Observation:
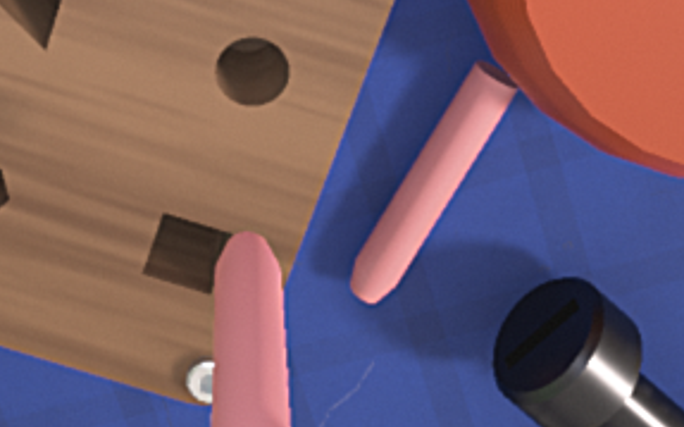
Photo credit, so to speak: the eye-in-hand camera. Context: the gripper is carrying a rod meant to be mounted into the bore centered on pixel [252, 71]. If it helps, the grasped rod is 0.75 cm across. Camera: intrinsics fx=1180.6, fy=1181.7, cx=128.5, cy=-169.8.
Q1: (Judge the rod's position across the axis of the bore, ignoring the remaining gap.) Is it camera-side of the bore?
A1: No.
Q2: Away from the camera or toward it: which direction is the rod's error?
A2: Away from the camera.
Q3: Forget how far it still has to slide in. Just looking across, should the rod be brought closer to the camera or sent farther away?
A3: closer
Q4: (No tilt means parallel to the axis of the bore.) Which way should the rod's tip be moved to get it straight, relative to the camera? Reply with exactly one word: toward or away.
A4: away
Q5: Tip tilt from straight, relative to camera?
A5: 2° toward the camera.
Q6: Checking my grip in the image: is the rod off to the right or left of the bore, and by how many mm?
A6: Left, 2.6 mm
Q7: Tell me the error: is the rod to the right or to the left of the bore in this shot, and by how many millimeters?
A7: To the left, 2.6 millimeters
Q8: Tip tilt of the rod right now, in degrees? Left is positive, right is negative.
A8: -2°
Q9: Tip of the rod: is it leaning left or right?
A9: Right.
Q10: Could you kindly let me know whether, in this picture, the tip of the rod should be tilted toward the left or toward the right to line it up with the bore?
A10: The tip should be tilted toward the left.
